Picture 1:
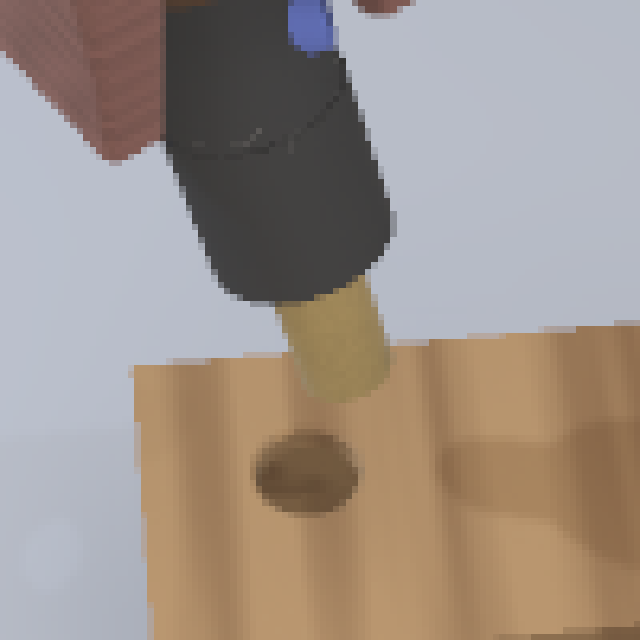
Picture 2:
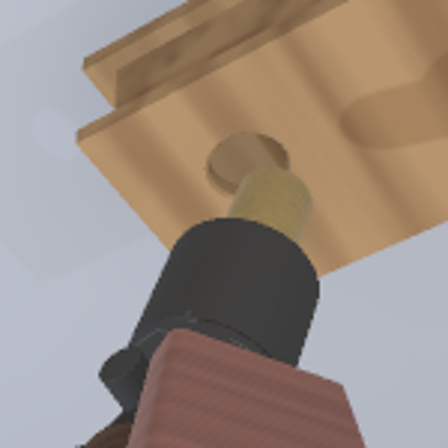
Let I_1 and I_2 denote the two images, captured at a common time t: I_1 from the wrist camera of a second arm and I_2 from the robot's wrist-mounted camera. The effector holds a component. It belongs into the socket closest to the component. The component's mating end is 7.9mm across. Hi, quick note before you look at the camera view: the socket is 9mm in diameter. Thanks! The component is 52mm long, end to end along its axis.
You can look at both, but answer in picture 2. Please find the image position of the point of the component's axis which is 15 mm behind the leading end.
(239, 289)

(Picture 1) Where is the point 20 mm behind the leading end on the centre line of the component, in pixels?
(279, 177)

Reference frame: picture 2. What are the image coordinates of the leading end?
(275, 196)

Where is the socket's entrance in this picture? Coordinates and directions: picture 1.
(307, 470)

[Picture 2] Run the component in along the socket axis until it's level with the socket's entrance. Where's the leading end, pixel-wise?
(271, 138)

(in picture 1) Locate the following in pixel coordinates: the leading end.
(348, 371)

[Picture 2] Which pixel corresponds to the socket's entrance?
(249, 168)

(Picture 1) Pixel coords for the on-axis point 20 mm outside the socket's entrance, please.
(294, 313)

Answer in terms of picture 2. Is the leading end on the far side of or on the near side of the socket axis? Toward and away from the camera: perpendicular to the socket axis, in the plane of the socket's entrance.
Near side

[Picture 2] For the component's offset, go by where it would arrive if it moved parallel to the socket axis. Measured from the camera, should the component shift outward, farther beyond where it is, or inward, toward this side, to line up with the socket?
Outward

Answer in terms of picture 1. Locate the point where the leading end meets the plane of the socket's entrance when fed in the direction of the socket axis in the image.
(353, 445)

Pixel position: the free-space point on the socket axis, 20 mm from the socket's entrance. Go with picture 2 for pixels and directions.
(256, 294)

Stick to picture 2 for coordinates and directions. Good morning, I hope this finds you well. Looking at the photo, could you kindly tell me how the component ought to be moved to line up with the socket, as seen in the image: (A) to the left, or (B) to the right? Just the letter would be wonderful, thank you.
A

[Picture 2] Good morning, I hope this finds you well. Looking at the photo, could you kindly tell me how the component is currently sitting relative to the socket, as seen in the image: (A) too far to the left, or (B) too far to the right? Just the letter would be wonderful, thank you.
B

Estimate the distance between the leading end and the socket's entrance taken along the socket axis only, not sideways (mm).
10

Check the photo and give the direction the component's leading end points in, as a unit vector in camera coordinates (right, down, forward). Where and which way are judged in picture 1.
[0.22, 0.60, 0.77]

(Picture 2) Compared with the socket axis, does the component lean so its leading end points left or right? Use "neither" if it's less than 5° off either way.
Right

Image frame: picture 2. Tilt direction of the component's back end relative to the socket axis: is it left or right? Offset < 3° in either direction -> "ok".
Left

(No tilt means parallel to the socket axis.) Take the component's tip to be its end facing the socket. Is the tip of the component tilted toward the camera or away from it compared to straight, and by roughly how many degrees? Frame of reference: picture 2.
Away from the camera, 4°
